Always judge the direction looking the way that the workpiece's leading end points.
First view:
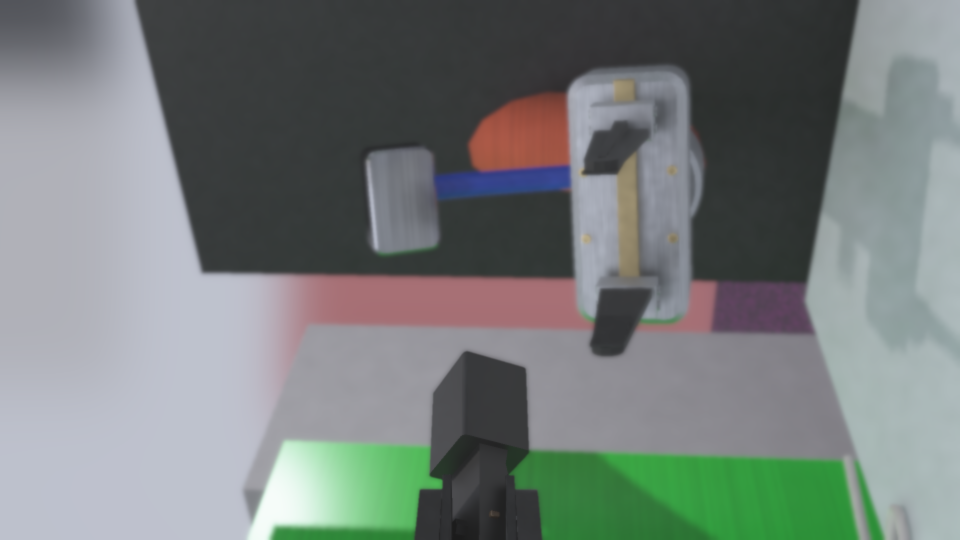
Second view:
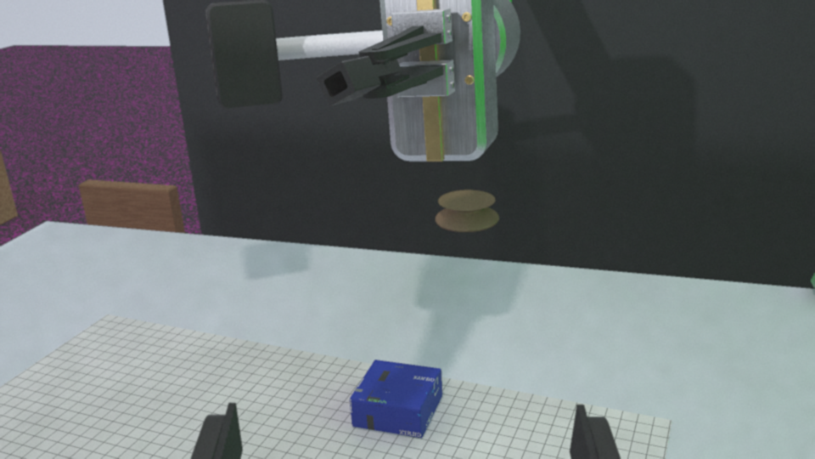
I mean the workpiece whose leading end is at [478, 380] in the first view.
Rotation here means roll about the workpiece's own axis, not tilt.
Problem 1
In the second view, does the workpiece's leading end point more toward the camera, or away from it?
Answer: toward
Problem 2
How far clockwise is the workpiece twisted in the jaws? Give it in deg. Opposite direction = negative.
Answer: 24.7
